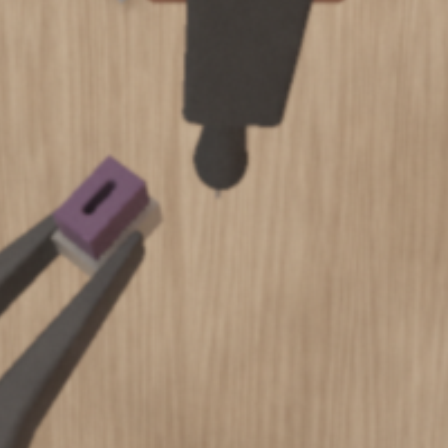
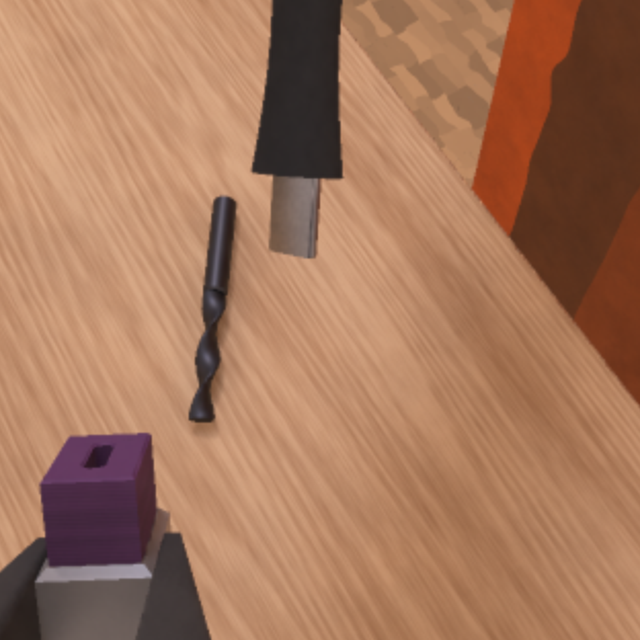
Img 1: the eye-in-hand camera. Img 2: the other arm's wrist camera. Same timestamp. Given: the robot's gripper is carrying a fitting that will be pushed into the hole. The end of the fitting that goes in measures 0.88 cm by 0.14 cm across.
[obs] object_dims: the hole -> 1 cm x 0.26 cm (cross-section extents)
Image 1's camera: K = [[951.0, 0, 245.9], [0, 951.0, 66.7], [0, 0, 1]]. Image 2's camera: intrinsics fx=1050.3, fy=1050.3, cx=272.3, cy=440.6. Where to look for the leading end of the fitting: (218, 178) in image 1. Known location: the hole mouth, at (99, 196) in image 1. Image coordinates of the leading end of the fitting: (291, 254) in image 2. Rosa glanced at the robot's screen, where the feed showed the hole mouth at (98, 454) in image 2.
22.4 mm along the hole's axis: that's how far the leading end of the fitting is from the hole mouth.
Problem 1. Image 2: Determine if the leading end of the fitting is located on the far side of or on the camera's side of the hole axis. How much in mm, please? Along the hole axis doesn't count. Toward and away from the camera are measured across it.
9.4 mm to the far side

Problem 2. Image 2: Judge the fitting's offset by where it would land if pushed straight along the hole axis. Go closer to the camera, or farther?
Closer.

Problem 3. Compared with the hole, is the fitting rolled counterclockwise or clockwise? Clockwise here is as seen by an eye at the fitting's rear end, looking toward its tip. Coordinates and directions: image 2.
counterclockwise

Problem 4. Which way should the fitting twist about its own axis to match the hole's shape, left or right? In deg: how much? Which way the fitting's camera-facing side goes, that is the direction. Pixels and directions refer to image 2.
38 degrees left

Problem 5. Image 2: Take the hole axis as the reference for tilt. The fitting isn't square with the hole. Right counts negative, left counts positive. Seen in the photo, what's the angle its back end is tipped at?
-5°

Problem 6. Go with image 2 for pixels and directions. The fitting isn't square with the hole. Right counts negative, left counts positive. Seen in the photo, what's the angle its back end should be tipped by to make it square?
5°

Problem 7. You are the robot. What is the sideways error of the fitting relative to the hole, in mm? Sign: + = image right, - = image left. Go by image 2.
+26.0 mm

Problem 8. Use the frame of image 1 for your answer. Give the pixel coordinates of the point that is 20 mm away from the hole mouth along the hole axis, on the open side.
(86, 155)

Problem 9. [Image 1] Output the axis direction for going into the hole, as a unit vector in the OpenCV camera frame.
[0.00, 0.54, 0.84]

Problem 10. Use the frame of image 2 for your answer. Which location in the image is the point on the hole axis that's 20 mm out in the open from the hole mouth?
(83, 295)

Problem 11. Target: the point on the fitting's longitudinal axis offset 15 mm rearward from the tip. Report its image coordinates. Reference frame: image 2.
(299, 133)

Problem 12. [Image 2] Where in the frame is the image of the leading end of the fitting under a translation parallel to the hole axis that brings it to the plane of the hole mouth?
(297, 421)

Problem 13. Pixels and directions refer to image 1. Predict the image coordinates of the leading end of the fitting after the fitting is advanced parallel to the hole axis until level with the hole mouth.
(220, 224)

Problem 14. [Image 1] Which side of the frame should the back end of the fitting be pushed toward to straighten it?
Left
